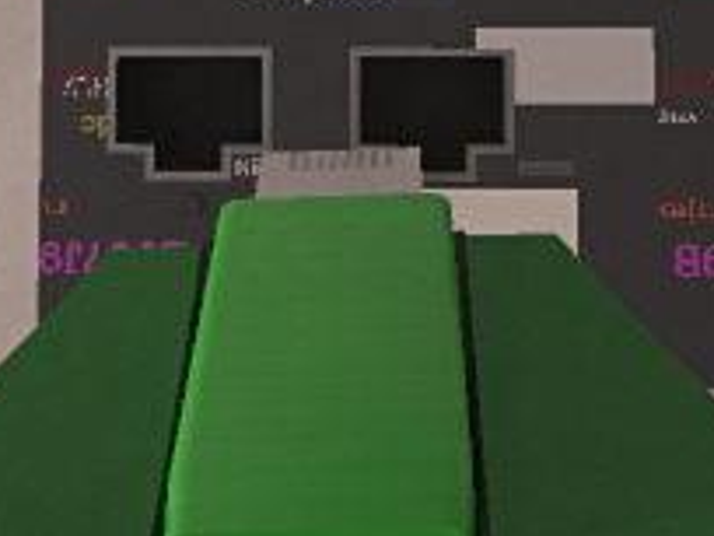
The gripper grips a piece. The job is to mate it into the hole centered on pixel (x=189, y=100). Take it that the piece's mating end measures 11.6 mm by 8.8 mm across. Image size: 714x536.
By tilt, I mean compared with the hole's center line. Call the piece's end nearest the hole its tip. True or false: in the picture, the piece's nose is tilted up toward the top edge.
True
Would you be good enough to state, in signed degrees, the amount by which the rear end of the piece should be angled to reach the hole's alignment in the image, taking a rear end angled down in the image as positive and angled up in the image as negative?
-15°
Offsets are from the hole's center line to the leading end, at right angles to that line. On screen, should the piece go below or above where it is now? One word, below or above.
above
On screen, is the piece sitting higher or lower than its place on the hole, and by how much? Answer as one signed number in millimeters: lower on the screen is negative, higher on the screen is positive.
-5 mm
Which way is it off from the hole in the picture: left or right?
Right
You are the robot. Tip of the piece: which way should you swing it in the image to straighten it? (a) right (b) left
a
